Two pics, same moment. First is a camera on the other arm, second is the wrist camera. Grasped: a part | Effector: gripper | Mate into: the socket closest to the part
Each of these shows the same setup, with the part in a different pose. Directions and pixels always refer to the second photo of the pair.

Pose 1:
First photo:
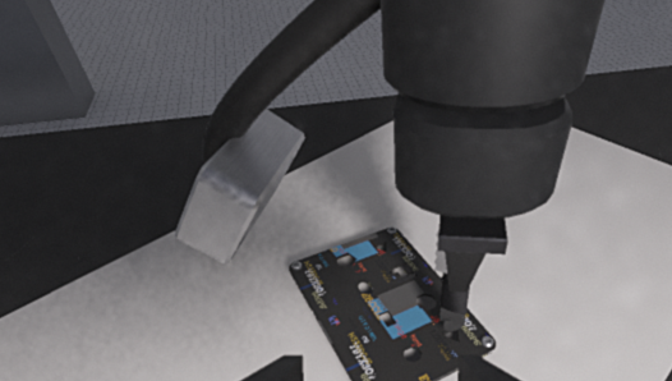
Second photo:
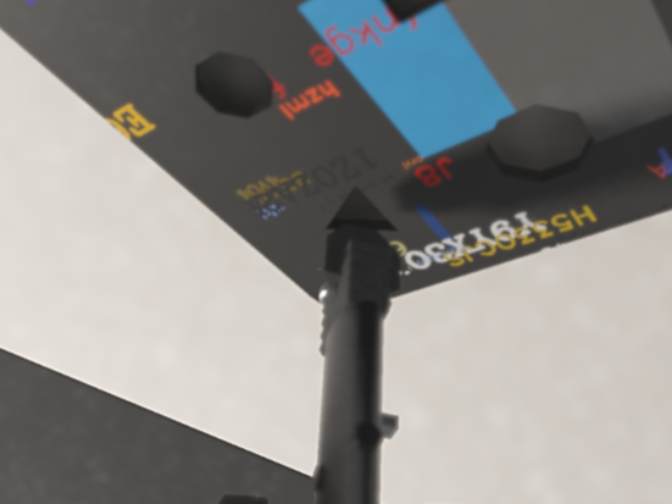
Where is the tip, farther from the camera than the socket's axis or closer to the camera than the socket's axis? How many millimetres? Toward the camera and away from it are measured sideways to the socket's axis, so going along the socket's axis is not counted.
closer, 1 mm
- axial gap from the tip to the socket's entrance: 4 mm

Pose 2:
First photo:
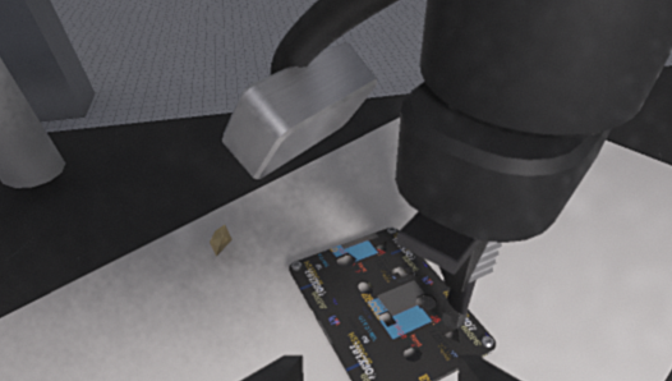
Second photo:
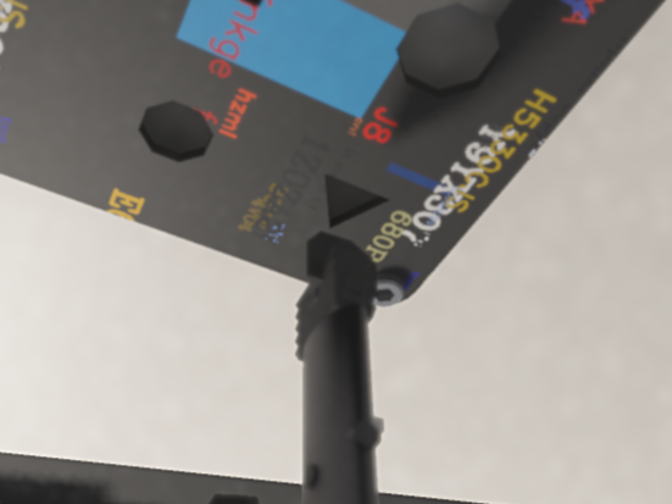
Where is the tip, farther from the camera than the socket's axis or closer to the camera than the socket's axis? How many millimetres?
closer, 1 mm
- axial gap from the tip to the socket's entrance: 10 mm

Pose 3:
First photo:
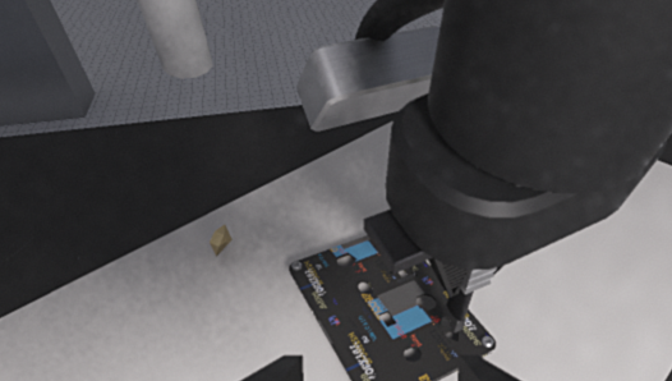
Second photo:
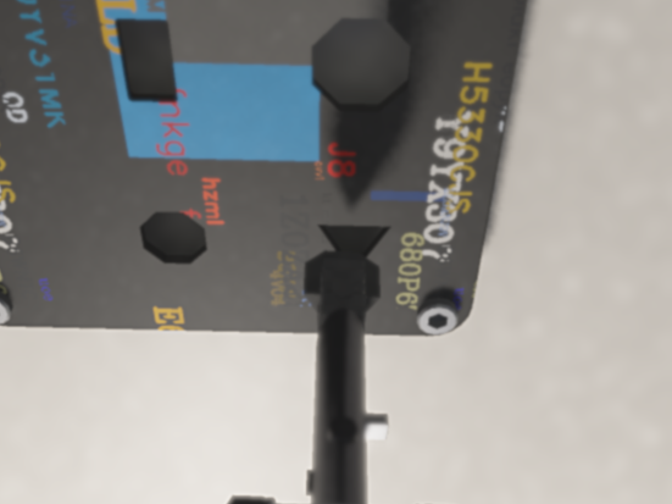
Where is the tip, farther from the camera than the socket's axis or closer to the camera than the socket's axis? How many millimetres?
closer, 1 mm
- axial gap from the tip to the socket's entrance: 5 mm

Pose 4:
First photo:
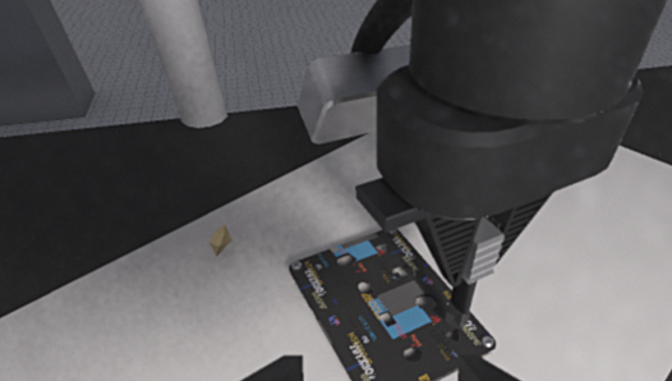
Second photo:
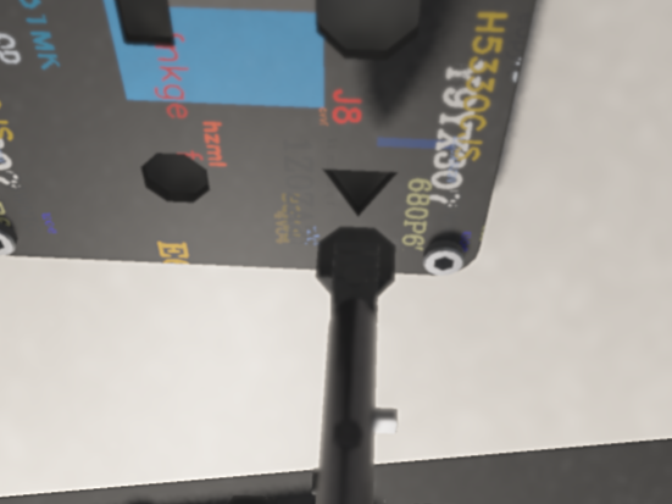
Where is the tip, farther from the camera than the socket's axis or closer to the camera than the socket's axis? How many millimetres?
0 mm
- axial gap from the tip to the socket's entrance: 9 mm

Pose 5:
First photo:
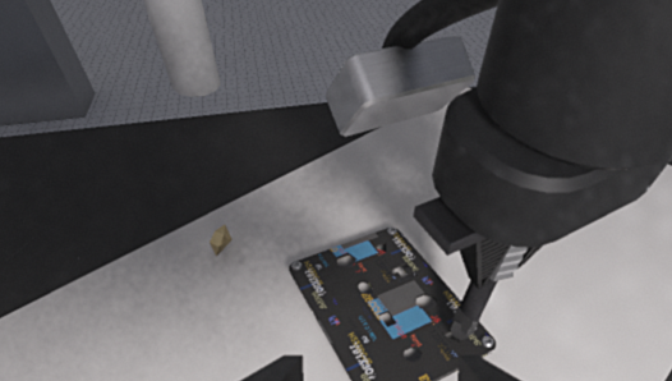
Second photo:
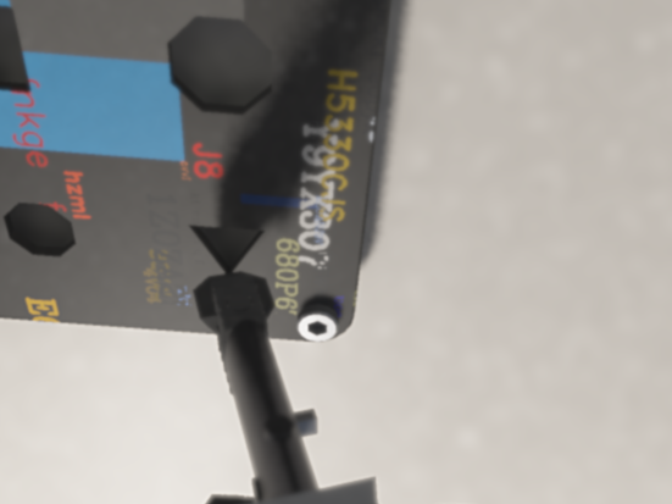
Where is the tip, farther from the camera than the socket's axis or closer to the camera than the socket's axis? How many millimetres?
farther, 4 mm
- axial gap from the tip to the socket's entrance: 3 mm
